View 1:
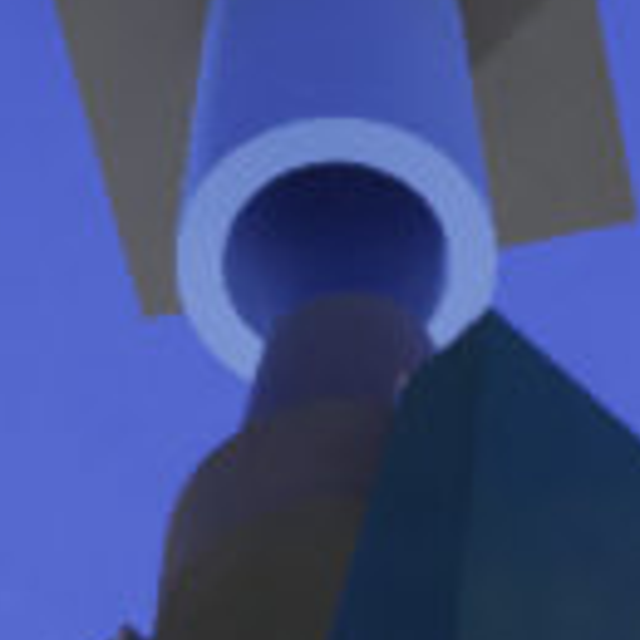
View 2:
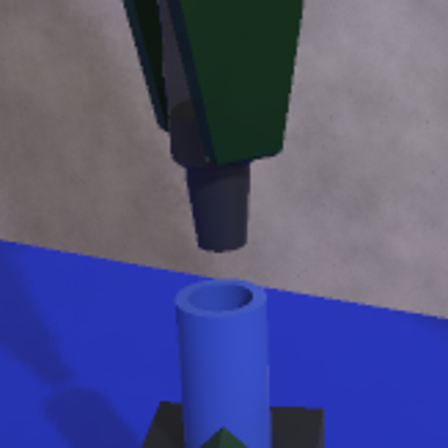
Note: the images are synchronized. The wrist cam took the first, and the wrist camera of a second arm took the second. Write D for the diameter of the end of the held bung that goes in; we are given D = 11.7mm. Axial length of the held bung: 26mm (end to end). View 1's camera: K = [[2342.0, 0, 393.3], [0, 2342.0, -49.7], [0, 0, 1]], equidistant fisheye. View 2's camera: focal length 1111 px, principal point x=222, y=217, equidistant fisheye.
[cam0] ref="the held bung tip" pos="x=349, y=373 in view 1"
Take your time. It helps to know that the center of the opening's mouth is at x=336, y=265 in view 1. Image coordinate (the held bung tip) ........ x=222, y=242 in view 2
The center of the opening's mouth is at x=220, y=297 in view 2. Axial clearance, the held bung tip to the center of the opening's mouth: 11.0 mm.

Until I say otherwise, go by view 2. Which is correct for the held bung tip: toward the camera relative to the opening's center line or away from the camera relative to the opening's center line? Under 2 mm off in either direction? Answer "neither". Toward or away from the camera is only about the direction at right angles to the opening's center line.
neither

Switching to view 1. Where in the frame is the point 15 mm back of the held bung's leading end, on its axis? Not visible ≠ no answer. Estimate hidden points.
x=351, y=532

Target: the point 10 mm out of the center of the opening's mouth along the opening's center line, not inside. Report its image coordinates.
x=337, y=353

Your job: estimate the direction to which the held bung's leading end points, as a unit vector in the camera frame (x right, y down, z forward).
[-0.02, -0.31, 0.95]

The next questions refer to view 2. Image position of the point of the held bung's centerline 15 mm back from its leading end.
x=217, y=166

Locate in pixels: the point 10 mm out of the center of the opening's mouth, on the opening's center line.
x=218, y=248

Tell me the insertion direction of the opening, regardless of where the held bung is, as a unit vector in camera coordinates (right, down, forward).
[0.04, 0.93, 0.35]

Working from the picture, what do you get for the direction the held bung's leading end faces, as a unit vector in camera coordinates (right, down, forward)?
[0.06, 0.93, 0.35]

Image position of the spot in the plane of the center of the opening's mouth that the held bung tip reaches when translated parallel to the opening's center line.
x=224, y=296

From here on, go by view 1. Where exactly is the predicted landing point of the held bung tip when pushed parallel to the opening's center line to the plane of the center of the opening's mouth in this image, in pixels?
x=347, y=275

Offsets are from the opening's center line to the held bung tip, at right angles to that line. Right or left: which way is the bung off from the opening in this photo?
It's off to the right.
